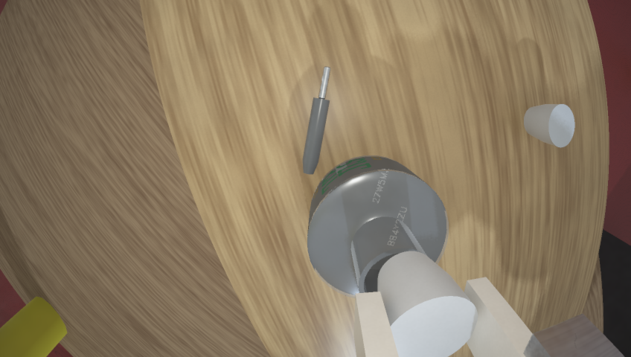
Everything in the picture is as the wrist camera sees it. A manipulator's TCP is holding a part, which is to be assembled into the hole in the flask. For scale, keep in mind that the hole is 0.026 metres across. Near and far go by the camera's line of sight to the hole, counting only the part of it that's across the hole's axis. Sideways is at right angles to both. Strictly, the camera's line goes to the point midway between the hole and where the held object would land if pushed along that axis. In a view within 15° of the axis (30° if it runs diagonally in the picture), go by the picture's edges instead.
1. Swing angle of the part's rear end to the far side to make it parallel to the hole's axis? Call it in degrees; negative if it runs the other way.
0

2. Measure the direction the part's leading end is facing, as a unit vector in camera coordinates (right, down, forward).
[0.02, -0.26, 0.97]

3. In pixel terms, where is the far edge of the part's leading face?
[414, 295]

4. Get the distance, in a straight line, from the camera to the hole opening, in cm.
11.4 cm

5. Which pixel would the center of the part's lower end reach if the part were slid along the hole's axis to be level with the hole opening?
[399, 262]

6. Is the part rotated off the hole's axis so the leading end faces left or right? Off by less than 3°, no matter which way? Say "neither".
neither

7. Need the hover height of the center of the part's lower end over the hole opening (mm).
9.1

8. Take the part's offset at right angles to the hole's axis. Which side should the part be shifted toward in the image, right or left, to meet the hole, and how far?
Left, 3.8 mm

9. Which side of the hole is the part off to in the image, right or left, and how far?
Right, 3.8 mm

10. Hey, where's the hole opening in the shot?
[397, 281]

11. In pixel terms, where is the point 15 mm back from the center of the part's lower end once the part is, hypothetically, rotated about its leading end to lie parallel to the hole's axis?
[418, 303]

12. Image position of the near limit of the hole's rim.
[385, 256]

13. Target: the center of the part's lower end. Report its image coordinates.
[406, 276]

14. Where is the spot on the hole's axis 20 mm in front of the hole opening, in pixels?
[410, 315]

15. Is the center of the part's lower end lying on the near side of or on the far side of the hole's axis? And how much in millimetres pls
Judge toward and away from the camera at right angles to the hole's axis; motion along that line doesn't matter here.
8.0 mm to the near side

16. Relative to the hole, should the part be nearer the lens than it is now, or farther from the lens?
Farther
